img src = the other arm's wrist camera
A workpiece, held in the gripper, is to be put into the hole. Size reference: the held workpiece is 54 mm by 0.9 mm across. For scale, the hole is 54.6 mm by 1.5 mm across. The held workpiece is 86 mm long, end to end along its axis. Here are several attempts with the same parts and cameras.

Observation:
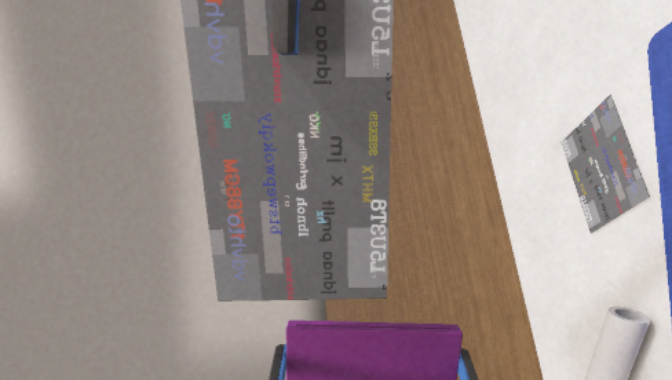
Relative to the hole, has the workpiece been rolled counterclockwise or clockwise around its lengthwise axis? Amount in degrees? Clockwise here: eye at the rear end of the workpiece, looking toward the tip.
0°
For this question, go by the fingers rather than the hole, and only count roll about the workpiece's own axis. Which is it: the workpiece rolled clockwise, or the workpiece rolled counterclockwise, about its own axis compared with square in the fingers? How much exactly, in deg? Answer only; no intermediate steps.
Counterclockwise, 30°
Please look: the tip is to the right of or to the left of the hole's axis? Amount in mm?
Left, 24.2 mm
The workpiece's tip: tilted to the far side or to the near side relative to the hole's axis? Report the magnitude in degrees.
0°
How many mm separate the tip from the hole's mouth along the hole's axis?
12.3 mm

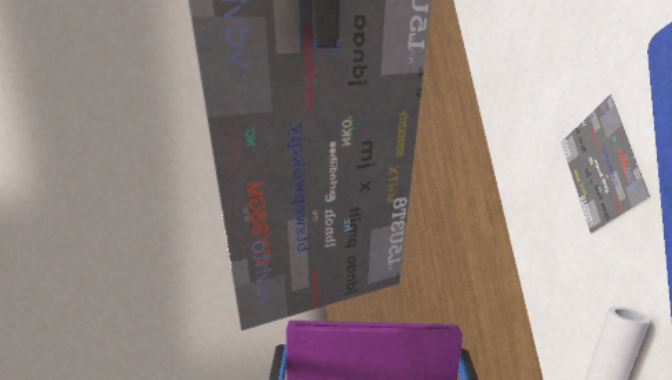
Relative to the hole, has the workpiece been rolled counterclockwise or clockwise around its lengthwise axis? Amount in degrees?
Counterclockwise, 28°
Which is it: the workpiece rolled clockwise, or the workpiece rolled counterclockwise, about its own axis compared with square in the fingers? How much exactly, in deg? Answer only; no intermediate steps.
Counterclockwise, 28°
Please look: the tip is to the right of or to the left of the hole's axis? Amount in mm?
Left, 16.2 mm
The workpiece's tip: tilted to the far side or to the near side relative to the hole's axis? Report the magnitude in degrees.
Far side, 16°
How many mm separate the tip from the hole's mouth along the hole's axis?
12.4 mm

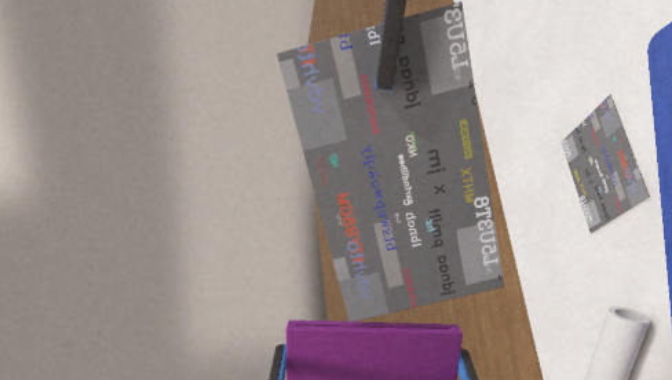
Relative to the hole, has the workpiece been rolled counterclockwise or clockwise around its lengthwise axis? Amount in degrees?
Clockwise, 2°
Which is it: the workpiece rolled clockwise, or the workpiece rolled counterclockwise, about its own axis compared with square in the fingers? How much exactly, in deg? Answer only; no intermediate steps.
0°
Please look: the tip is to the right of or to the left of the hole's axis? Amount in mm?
Right, 17.0 mm
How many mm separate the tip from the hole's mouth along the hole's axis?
8.8 mm

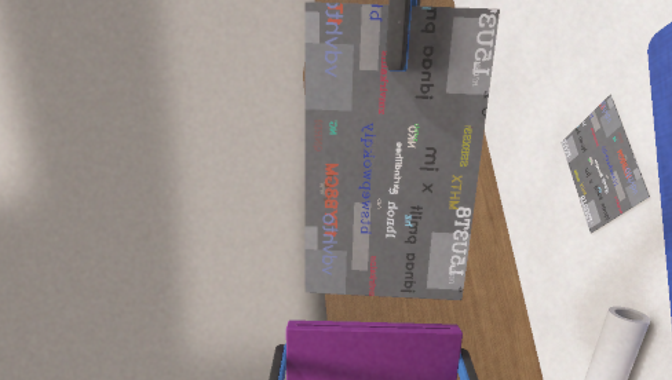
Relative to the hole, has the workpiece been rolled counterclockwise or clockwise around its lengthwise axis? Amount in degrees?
Clockwise, 4°
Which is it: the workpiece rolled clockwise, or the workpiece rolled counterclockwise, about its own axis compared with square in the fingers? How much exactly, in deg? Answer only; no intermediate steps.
Counterclockwise, 23°
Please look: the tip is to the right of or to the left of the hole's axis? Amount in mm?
Right, 2.3 mm
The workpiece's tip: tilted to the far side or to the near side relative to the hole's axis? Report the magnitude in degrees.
0°
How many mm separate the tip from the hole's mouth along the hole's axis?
10.9 mm

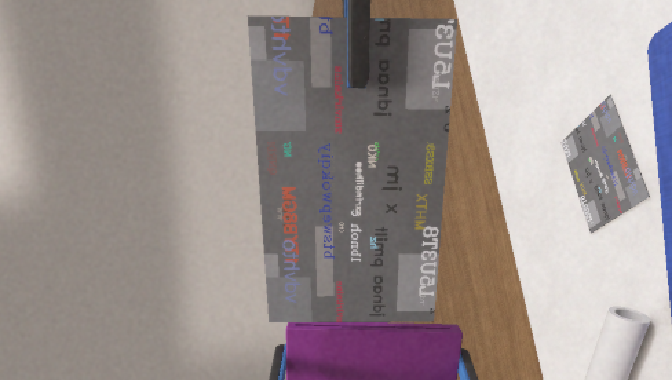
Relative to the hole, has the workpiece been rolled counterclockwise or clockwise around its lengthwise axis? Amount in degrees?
0°
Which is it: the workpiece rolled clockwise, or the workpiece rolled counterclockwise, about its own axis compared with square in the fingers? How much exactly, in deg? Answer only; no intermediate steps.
Clockwise, 11°
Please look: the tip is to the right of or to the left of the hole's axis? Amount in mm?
Left, 7.8 mm
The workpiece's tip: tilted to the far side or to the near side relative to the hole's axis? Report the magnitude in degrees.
Far side, 1°
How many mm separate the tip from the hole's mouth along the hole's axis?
5.1 mm

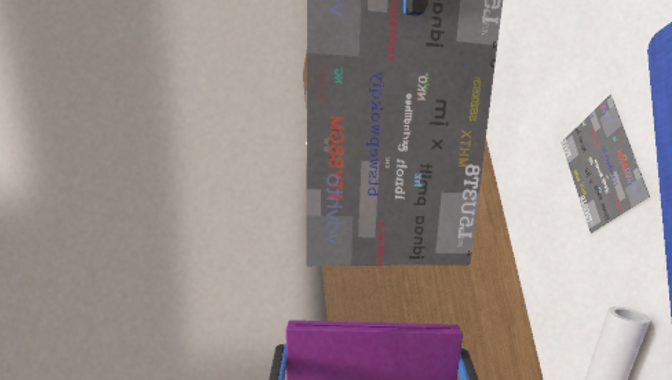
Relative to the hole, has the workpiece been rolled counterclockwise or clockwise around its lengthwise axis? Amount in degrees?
Counterclockwise, 9°
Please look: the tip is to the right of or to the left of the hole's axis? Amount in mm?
Right, 4.2 mm
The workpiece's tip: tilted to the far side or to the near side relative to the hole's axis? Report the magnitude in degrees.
Near side, 2°
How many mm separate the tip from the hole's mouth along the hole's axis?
24.0 mm

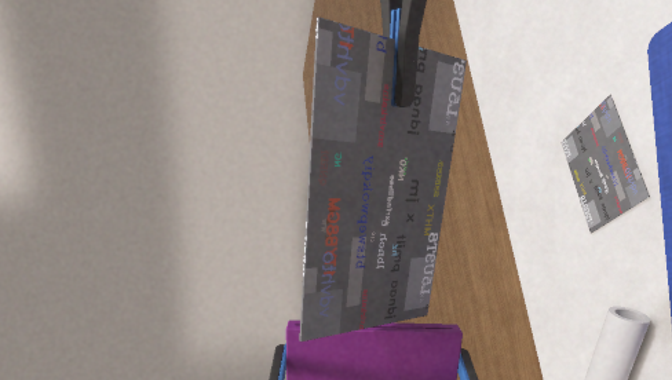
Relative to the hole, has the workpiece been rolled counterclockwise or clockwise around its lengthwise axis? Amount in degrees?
Counterclockwise, 34°
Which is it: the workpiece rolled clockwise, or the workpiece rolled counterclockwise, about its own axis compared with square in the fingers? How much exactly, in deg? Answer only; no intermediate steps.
0°
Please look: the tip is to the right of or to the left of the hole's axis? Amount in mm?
Left, 1.5 mm
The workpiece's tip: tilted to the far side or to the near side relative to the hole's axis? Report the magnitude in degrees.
Near side, 1°
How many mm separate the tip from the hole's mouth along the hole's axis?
1.6 mm

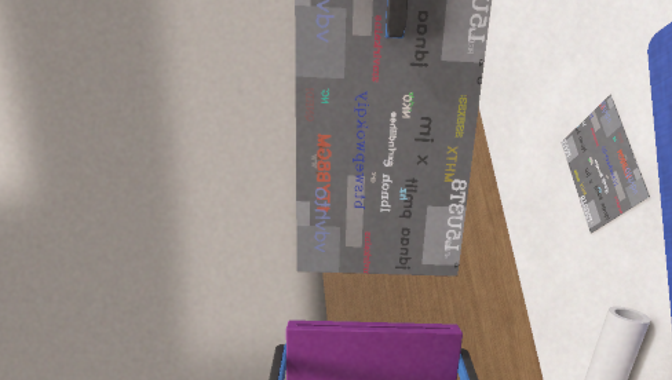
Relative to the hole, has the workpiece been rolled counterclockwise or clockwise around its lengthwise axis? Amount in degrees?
0°
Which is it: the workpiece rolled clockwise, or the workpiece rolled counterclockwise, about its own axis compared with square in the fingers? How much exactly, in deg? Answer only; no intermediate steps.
0°
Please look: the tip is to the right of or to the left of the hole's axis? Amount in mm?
0.0 mm
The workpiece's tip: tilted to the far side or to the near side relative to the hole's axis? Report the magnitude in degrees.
0°
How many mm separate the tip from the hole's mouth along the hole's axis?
19.3 mm
